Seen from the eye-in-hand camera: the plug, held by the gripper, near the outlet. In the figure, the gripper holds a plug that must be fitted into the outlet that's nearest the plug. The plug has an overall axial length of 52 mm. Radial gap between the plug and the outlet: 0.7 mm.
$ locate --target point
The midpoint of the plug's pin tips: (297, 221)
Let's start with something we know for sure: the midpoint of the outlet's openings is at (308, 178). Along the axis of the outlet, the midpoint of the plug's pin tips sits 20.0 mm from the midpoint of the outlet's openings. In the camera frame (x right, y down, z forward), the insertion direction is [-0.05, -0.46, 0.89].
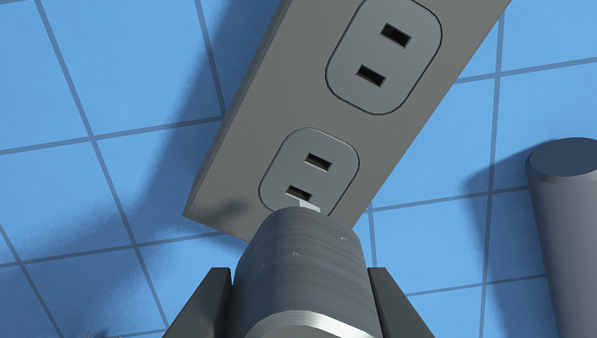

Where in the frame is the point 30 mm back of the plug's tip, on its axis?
(298, 297)
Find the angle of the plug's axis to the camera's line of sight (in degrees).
33°
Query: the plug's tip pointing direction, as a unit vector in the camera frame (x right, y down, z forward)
[-0.01, -0.44, 0.90]
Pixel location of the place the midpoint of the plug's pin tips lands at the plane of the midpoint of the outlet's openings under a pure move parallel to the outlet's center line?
(294, 186)
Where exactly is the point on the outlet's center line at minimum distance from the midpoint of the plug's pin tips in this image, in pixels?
(313, 213)
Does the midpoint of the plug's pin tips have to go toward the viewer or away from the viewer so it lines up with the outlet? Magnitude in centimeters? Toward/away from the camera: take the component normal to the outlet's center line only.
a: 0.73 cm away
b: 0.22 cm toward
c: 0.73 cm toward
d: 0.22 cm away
b
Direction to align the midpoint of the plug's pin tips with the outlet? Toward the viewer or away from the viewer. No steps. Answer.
toward
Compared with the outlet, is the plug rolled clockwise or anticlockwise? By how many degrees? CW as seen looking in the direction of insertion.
clockwise, 1°
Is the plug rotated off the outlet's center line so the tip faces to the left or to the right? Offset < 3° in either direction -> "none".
none
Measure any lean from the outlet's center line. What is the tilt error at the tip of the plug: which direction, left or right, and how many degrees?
Right, 2°
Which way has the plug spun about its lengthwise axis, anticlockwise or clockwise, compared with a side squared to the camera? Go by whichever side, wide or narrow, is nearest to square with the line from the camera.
clockwise
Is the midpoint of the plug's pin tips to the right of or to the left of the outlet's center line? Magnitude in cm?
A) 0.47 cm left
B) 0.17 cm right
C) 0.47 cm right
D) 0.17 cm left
A
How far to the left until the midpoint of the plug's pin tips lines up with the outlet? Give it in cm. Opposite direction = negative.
-0.47
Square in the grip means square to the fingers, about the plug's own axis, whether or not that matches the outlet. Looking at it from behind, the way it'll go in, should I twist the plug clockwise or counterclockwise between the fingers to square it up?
counterclockwise
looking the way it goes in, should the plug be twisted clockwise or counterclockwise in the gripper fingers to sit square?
counterclockwise
